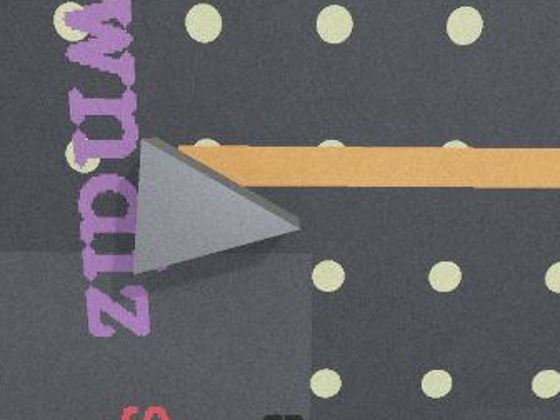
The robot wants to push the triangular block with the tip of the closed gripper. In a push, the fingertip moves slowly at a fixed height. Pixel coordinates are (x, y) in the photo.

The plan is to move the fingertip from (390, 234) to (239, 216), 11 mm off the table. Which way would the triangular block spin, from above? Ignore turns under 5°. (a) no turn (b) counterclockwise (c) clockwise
a
